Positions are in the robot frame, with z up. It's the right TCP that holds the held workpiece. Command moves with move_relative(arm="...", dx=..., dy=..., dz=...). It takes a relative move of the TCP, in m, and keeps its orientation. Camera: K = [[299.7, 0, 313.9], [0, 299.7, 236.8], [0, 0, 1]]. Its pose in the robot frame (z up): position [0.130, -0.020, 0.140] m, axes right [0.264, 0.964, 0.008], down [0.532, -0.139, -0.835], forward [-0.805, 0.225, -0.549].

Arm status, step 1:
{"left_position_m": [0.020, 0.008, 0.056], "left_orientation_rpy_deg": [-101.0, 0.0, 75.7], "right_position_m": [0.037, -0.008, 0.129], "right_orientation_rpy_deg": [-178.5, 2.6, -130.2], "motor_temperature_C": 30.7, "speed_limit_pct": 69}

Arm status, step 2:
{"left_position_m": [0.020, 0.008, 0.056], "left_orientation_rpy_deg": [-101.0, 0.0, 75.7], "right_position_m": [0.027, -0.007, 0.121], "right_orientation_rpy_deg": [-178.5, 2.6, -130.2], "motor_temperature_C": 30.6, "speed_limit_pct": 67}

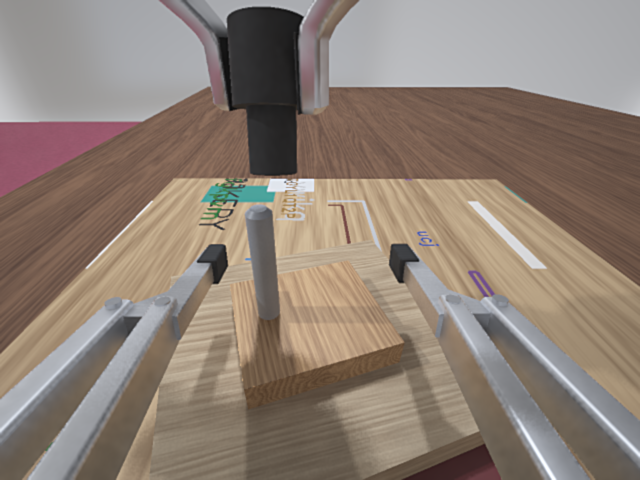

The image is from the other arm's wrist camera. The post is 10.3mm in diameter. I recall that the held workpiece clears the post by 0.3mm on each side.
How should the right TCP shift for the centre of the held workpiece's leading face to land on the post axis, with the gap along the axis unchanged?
move_relative(arm="right", dx=-0.003, dy=-0.006, dz=0.000)
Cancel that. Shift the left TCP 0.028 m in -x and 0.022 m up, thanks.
move_relative(arm="left", dx=-0.028, dy=0.000, dz=0.022)
